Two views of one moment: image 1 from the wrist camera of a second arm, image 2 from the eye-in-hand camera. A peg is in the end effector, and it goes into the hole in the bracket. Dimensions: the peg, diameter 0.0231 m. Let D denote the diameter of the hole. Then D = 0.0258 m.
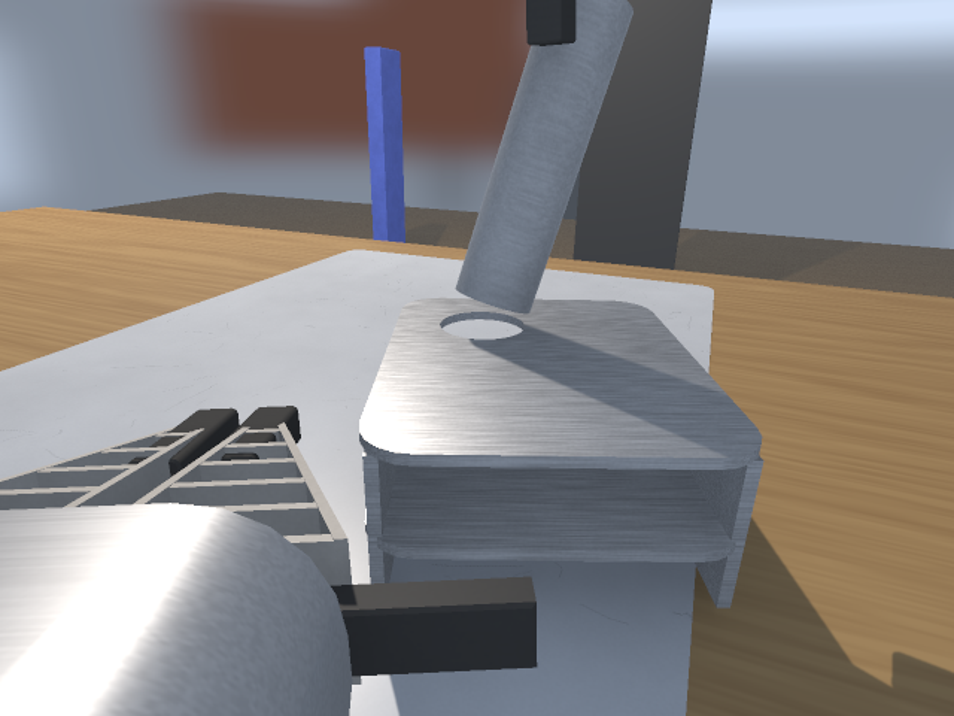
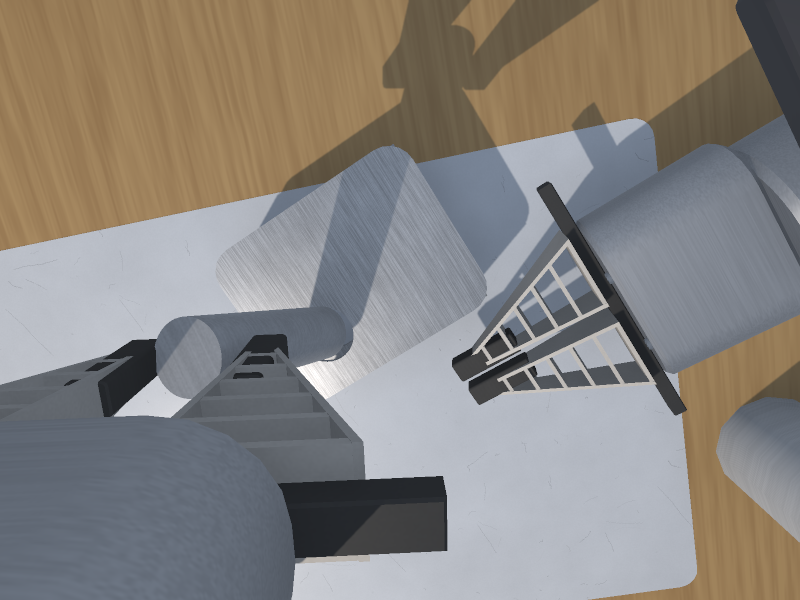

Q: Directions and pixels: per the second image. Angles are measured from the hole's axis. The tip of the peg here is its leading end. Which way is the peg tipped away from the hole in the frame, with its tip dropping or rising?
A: dropping
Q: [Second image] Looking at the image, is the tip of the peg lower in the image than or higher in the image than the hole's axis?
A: higher
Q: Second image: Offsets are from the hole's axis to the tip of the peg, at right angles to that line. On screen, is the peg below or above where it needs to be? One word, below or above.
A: above
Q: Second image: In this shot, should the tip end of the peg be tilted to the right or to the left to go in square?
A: It should be tilted to the left.
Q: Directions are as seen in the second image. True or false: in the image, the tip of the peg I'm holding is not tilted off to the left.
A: True
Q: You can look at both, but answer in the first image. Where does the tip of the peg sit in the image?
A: (492, 300)
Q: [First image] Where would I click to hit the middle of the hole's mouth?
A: (482, 324)
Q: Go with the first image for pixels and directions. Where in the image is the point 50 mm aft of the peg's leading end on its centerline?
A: (549, 128)
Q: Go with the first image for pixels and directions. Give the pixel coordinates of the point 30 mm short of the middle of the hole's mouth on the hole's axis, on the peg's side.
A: (484, 224)
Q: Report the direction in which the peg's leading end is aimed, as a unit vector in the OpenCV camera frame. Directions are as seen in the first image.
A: [-0.31, 0.92, 0.23]
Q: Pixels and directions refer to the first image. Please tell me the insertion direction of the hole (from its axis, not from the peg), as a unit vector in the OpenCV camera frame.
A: [-0.02, 0.93, 0.38]
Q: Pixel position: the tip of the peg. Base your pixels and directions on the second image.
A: (321, 332)
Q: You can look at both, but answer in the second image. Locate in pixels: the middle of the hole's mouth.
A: (325, 334)
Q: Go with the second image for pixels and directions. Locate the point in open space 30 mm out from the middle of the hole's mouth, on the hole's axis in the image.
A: (311, 355)
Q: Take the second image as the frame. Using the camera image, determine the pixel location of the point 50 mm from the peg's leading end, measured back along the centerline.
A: (256, 344)
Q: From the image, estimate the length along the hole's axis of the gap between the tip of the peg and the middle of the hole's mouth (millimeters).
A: 8.3 mm
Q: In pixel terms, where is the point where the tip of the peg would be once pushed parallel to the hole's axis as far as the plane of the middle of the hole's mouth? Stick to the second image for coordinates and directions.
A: (325, 327)
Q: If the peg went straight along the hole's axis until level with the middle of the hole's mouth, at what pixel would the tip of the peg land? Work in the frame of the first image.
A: (491, 326)
